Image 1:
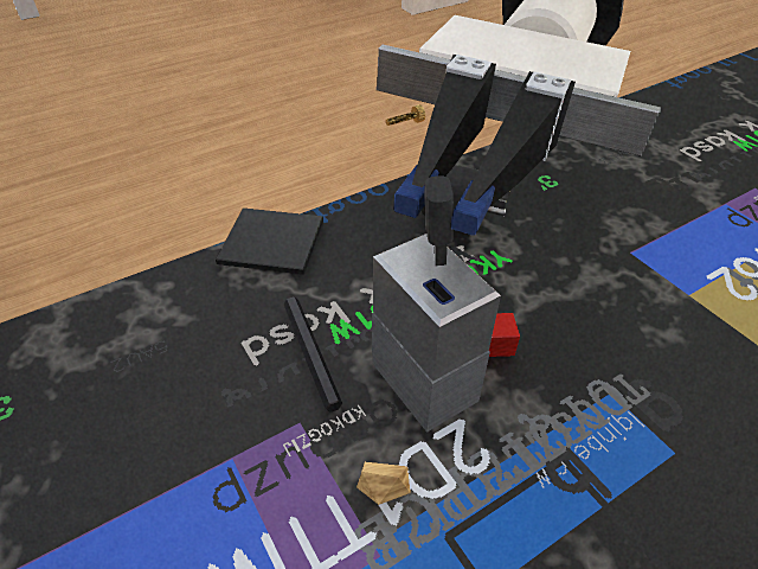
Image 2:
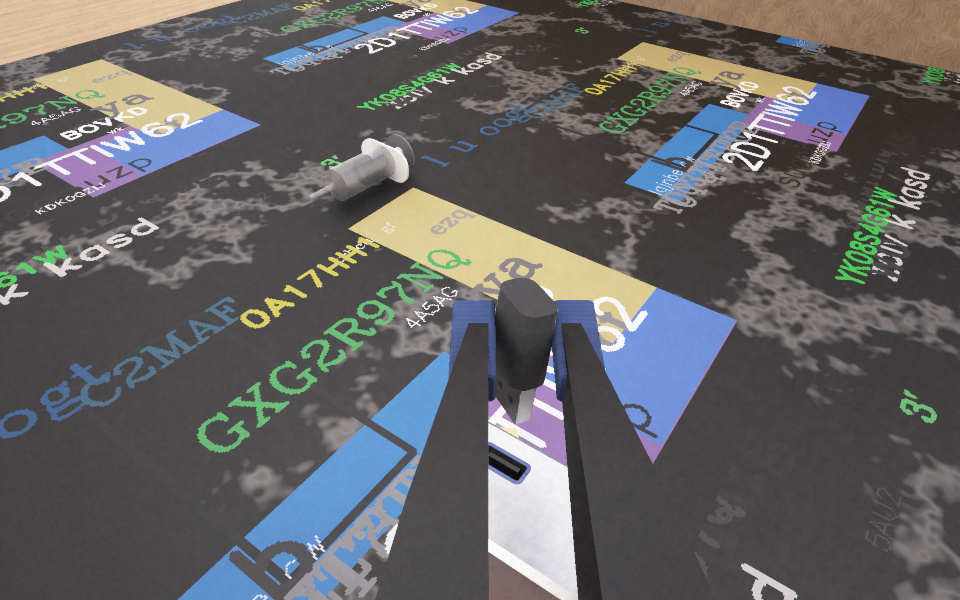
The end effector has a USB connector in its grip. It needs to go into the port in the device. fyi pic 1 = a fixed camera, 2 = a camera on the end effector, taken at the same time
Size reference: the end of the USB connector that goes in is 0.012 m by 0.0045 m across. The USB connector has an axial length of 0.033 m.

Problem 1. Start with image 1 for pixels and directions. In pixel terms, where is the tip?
[439, 255]

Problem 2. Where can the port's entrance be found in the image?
[438, 291]

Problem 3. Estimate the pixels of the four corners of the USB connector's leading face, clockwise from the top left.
[431, 245], [442, 243], [446, 265], [435, 266]

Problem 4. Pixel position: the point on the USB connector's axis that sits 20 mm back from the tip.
[438, 217]

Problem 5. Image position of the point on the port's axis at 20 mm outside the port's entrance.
[442, 256]

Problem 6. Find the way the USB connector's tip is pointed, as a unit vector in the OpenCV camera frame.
[0.08, 0.66, 0.74]

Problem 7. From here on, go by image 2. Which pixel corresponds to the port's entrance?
[502, 462]

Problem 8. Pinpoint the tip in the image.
[510, 405]

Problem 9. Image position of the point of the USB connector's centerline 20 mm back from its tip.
[520, 343]

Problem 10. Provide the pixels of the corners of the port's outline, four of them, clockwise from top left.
[487, 444], [527, 467], [517, 481], [477, 457]

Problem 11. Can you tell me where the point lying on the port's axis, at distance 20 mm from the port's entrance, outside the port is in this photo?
[506, 414]

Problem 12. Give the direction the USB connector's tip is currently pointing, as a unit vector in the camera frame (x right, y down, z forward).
[-0.08, 0.81, 0.59]

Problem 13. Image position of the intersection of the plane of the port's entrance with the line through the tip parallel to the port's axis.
[506, 457]

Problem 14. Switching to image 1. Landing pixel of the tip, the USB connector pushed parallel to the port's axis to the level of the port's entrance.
[435, 293]

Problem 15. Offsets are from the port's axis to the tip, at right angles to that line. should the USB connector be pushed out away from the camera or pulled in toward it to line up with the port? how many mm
pushed out away from the camera, 1.2 mm

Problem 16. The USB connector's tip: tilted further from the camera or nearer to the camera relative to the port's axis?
Further

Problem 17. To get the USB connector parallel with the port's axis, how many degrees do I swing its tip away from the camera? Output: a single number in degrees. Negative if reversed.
-4

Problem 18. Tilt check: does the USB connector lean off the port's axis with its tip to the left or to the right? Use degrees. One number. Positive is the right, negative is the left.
4

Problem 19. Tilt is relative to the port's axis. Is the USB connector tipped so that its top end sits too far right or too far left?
left

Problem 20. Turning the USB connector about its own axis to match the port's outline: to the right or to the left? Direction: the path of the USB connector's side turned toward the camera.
Right

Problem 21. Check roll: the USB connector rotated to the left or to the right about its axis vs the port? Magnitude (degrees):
Left, 30°

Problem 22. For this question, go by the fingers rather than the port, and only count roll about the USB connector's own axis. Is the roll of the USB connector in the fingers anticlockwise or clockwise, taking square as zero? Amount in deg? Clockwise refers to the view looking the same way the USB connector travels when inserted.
Anticlockwise, 27°
